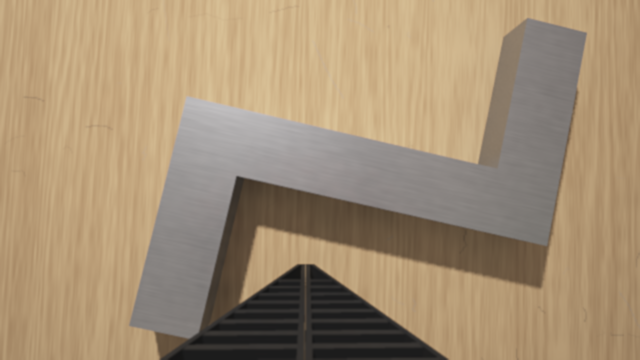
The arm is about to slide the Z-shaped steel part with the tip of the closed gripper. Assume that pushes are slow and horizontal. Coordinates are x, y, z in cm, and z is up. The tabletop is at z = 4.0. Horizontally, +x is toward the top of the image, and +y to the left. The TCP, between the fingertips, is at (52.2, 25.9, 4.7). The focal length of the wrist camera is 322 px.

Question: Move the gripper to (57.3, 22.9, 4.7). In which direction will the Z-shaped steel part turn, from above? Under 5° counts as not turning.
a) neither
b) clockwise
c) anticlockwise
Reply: a

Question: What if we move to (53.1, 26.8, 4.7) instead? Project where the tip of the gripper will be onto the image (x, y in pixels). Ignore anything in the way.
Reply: (283, 254)

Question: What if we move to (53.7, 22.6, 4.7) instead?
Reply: (387, 238)
